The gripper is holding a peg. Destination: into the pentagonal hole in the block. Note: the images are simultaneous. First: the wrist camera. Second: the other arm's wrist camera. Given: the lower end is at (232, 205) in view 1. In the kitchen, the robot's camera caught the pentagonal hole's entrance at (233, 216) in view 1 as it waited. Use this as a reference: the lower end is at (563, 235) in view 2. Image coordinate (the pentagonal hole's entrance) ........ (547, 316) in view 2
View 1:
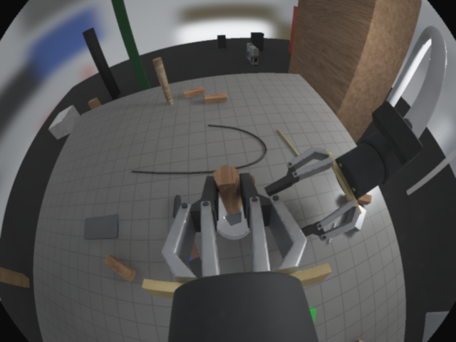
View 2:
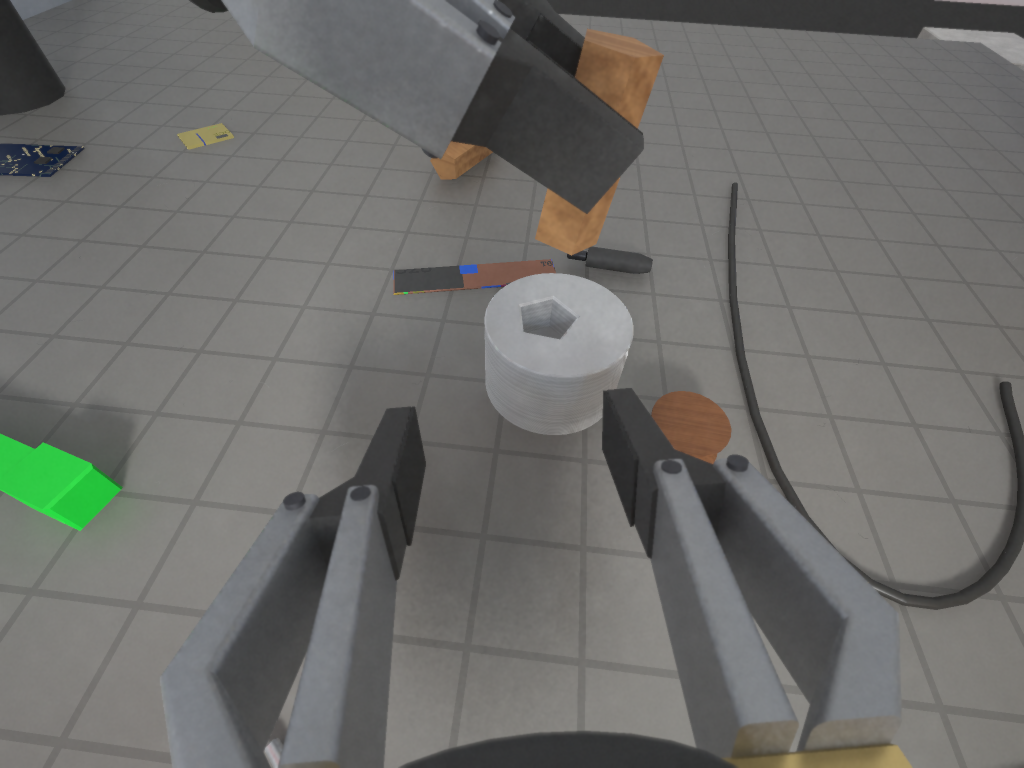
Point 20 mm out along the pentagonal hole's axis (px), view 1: (233, 212)
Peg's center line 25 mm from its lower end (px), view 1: (230, 193)
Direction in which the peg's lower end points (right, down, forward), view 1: [0.13, 0.63, 0.76]
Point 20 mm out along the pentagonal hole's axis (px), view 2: (552, 275)
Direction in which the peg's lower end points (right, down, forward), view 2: [-0.18, 0.66, 0.73]
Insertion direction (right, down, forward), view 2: [-0.03, 0.62, 0.78]
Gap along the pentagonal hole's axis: 36.4 mm
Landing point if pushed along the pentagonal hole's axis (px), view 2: (552, 316)
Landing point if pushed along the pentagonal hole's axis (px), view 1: (233, 215)
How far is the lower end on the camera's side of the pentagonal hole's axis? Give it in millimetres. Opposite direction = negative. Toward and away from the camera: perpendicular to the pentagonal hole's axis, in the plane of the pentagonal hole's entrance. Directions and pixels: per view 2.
-0.4
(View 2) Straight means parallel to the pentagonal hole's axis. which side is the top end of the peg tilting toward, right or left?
right
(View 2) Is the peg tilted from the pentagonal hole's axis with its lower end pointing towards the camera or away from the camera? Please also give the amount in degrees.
4° towards
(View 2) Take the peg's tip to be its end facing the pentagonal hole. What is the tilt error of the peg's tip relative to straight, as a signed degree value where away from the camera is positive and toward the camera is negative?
-4°
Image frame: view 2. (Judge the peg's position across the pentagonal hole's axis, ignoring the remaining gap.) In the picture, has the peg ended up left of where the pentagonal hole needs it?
No
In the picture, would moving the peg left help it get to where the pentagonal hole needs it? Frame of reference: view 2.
Yes
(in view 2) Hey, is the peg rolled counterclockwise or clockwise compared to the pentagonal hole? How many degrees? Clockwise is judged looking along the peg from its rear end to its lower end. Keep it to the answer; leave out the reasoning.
13° clockwise
